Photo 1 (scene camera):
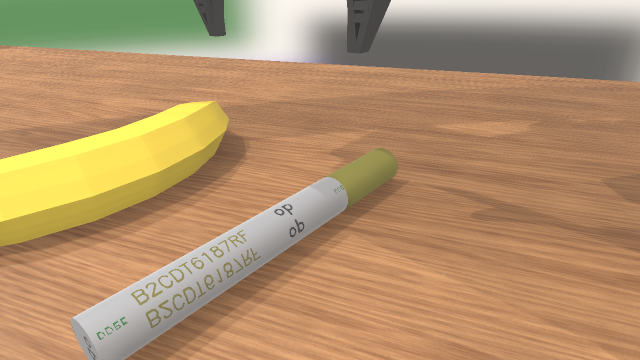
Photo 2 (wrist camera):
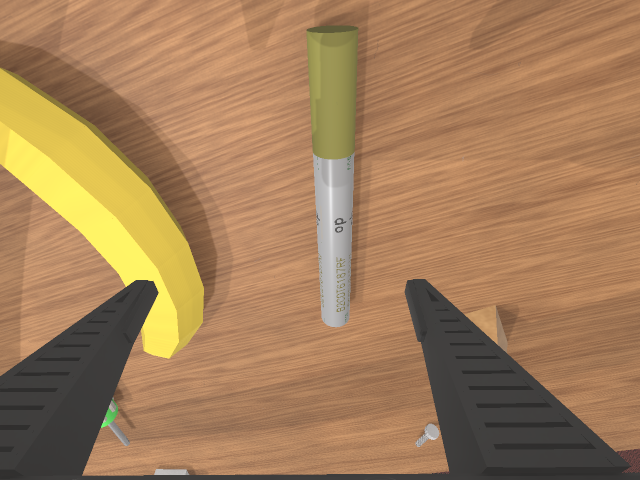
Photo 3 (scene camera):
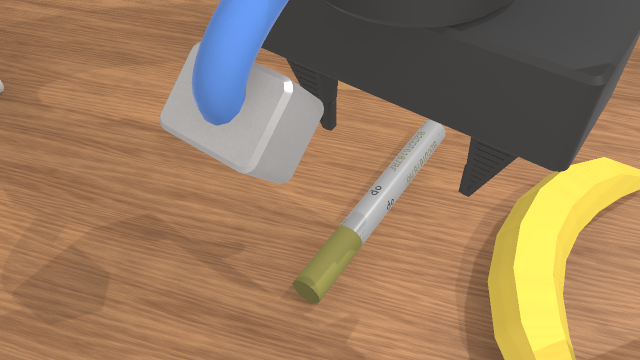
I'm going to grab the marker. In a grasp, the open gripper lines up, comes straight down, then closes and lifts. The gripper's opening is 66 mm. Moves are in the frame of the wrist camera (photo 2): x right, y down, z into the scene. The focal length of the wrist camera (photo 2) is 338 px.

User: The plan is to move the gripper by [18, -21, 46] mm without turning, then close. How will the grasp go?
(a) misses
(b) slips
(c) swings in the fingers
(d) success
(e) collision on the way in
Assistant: a
